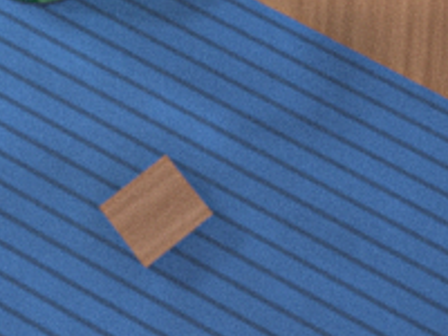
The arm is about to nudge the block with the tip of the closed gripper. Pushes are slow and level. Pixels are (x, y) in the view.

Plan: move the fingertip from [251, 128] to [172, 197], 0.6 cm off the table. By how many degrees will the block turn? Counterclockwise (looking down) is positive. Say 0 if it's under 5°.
0
